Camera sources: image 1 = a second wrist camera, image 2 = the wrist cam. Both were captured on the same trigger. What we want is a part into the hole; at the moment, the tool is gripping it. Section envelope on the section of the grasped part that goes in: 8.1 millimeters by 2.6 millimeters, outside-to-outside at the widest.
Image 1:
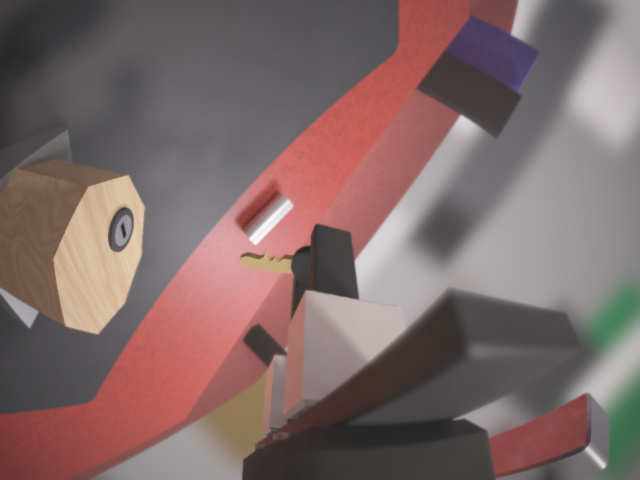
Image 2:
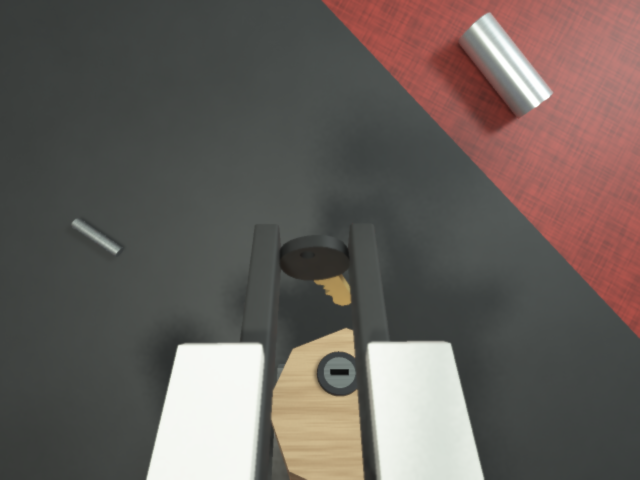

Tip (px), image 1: (241, 258)
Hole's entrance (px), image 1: (123, 230)
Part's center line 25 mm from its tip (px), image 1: (298, 265)
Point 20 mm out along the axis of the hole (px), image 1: (160, 241)
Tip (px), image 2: (344, 301)
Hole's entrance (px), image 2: (339, 372)
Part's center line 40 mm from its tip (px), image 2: (304, 245)
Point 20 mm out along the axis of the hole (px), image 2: (341, 353)
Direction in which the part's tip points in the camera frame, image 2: [0.32, 0.49, 0.81]
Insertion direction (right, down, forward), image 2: [-0.01, 0.63, 0.77]
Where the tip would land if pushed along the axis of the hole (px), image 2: (338, 366)
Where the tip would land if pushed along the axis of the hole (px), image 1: (126, 226)
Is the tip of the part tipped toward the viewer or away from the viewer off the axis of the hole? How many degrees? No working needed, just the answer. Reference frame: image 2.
Away, 10.4°
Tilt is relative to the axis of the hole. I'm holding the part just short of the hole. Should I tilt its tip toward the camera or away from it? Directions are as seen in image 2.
Toward the camera.
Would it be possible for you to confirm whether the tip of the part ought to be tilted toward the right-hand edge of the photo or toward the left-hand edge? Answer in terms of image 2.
It ought to be tilted toward the left-hand edge.
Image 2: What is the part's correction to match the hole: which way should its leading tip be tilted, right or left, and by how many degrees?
Left, 17.7 degrees
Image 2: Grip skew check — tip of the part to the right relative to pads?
Yes
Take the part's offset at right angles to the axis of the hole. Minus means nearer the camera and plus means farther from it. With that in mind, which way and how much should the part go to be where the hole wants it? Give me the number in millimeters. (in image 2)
-2.5 mm
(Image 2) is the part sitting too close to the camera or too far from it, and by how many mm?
too far from the camera, 2.5 mm
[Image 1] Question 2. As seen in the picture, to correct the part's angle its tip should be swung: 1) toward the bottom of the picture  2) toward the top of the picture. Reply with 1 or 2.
2
